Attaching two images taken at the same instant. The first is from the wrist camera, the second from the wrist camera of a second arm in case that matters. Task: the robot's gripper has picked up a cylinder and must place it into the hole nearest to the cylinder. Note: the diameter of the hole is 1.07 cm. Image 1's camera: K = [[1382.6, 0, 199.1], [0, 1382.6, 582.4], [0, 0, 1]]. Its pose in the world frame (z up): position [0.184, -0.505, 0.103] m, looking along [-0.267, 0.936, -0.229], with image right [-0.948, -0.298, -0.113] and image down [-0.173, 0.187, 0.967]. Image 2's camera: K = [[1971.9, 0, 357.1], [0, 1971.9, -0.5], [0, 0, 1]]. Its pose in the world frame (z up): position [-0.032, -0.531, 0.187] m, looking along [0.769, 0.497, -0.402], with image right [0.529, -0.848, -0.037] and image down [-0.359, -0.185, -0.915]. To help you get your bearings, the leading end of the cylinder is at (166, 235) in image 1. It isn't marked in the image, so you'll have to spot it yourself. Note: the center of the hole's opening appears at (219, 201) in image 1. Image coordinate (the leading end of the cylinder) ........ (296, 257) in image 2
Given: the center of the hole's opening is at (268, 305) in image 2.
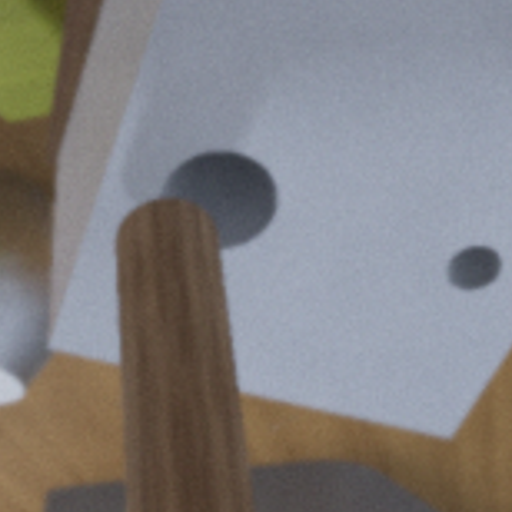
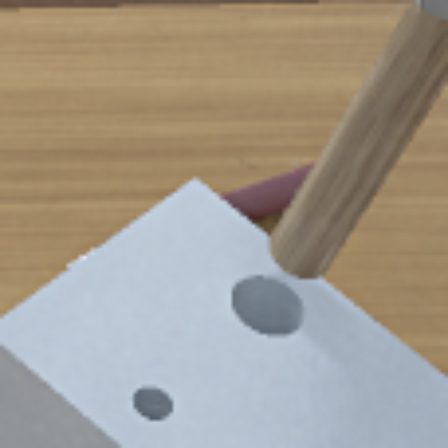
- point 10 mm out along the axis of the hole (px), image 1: (224, 272)
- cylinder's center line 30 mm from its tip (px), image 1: (186, 469)
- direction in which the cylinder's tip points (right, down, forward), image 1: [-0.07, -0.74, 0.67]
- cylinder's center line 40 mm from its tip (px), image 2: (416, 62)
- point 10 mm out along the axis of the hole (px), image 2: (291, 257)
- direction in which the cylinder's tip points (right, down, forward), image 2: [-0.39, 0.69, 0.61]
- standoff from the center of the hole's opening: 5.7 mm
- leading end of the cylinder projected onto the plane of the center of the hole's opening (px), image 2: (282, 285)
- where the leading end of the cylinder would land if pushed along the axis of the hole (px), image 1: (165, 196)
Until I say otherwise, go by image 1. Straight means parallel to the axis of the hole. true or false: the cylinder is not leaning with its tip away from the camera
false
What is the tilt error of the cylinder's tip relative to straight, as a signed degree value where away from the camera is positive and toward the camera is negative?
+4°
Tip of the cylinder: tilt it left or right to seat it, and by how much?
Right by 2°
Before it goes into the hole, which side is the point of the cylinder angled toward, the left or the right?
It's angled toward the left.
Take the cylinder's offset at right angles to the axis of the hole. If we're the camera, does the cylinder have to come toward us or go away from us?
away from us
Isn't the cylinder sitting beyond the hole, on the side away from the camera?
No
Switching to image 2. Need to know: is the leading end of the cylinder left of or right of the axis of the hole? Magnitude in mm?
right, 0.6 mm
